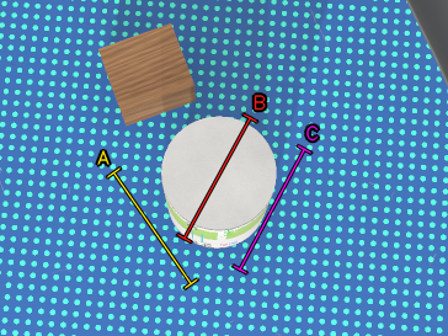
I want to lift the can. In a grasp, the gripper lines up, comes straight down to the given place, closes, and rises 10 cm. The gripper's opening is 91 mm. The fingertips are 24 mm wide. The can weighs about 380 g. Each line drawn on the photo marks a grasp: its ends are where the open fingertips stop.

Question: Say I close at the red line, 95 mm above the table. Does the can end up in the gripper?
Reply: Yes.
